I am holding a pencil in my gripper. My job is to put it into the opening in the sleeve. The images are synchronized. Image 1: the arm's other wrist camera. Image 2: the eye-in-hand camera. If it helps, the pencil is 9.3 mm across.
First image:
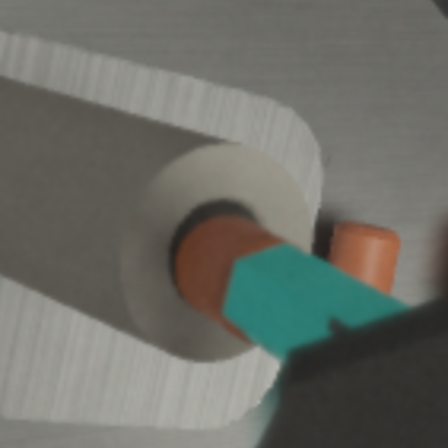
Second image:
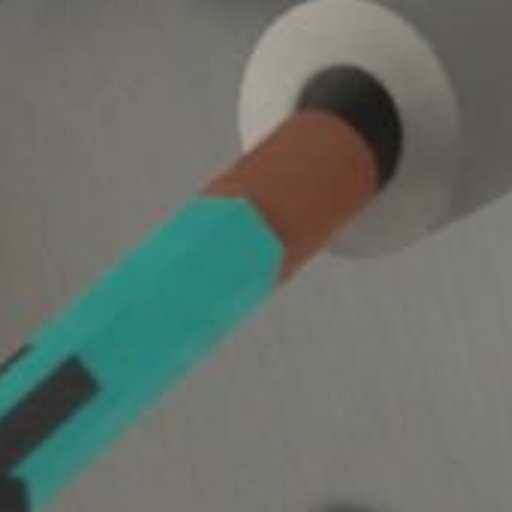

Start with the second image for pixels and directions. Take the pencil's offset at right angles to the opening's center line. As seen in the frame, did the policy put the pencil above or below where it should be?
Below
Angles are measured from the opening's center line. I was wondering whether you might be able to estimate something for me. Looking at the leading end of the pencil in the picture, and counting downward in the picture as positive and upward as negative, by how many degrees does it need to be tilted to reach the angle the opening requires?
+13°
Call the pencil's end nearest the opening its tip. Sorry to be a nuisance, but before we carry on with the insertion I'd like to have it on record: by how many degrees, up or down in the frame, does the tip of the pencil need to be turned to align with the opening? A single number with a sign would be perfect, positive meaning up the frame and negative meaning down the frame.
-13°
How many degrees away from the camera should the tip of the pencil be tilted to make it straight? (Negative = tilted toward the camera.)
3°
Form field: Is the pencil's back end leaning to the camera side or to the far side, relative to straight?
The back end leans 3° to the far side.
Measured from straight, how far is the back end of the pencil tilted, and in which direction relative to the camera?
3°, away from the camera
